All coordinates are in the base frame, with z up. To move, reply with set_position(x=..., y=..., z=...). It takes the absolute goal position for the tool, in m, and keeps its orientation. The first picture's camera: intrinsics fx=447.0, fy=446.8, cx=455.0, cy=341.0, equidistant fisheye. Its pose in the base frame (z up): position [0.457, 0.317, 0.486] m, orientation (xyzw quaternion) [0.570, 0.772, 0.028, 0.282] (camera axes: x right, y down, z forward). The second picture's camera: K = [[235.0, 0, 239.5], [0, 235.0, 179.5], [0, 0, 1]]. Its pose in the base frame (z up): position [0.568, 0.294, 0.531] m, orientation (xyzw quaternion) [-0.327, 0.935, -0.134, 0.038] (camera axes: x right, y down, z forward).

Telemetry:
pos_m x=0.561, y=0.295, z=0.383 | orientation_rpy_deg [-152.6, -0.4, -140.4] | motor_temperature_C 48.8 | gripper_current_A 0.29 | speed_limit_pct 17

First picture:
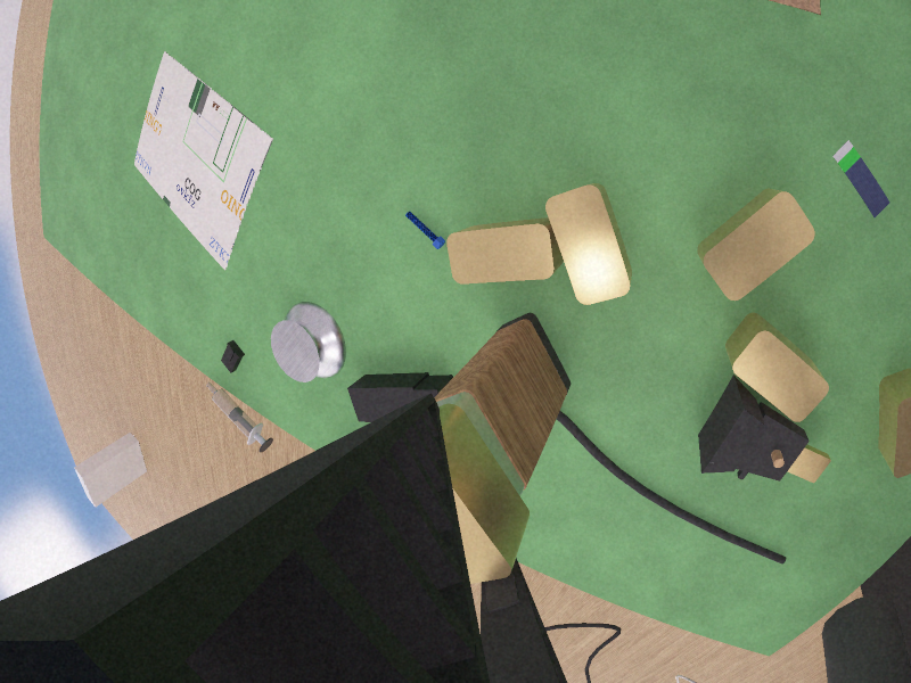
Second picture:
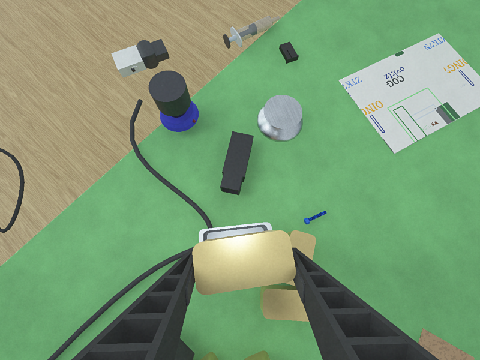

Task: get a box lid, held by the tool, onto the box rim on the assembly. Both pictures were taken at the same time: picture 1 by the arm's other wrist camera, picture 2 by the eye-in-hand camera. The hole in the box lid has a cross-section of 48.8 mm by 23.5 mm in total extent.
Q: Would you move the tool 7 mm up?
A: set_position(x=0.561, y=0.295, z=0.390)

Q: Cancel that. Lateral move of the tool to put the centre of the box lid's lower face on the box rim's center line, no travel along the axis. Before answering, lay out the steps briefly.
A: Now at x=0.561, y=0.295, z=0.383
Move by x=0.008, y=-0.004, z=0.000
x: 0.561 + 0.008 = 0.569
y: 0.295 - 0.004 = 0.291
z: 0.383 + 0.000 = 0.383
Answer: set_position(x=0.569, y=0.291, z=0.383)
